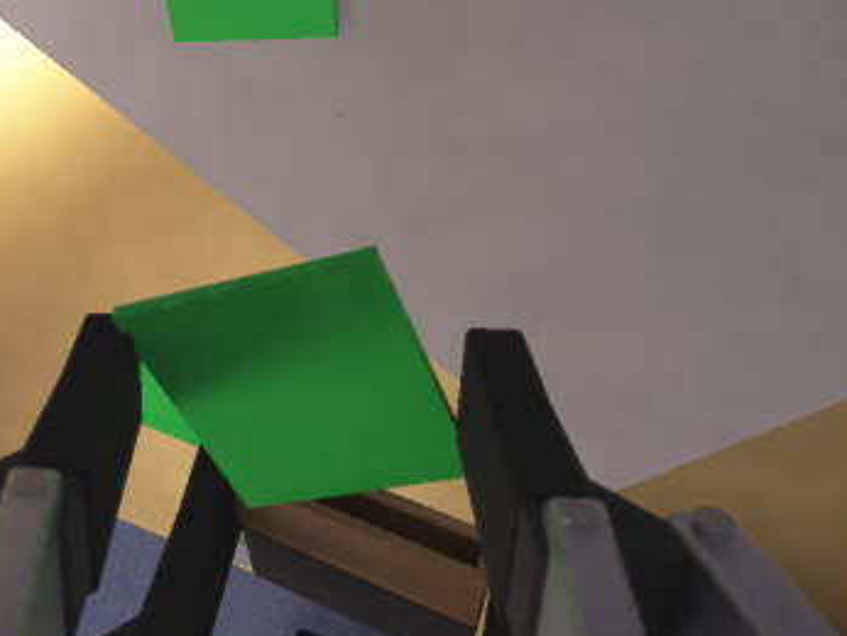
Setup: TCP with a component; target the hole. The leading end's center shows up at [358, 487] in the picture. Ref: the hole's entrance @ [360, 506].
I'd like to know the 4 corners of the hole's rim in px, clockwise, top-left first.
[256, 450], [484, 542], [477, 567], [245, 471]
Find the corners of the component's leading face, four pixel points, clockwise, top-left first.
[250, 496], [477, 463], [478, 476], [248, 508]
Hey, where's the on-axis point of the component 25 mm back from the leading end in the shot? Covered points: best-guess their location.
[309, 404]
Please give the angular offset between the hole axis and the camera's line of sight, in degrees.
23
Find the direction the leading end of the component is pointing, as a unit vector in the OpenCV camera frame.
[0.42, 0.72, 0.55]
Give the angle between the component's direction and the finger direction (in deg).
74
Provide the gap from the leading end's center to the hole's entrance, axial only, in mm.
8.3
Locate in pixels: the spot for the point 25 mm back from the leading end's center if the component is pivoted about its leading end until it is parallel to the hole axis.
[357, 423]
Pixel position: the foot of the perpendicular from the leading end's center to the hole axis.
[360, 487]
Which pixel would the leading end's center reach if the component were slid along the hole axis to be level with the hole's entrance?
[358, 505]
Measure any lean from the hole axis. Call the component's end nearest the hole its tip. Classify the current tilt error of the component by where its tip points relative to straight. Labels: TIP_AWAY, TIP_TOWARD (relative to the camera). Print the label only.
TIP_TOWARD
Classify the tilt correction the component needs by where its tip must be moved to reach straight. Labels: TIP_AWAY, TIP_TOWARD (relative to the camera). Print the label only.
TIP_AWAY
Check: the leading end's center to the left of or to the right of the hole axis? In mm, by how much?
0.3 mm left
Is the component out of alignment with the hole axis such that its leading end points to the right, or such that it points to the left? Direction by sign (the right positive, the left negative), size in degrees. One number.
19
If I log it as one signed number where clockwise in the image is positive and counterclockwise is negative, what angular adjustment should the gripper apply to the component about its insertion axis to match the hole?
22°
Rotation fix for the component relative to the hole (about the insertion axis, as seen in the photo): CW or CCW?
CW
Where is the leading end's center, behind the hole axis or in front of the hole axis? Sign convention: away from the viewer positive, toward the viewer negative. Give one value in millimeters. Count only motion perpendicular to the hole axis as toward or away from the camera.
0.1
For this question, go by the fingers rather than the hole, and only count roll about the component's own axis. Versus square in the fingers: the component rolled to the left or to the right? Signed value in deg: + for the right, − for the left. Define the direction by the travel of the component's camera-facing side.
-2
